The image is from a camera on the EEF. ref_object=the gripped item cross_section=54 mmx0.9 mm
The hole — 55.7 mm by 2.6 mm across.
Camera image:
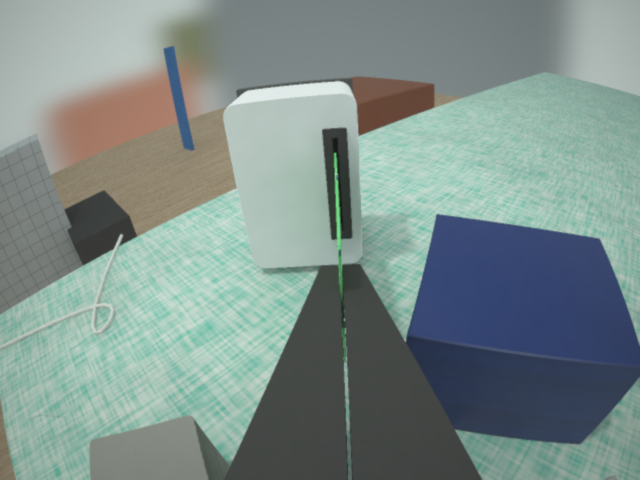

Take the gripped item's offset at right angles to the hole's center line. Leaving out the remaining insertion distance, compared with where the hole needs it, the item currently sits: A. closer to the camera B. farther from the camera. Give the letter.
B
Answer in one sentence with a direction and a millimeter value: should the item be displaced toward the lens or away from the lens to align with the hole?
It should be displaced 6 mm toward the lens.
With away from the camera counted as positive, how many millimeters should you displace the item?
-6 mm
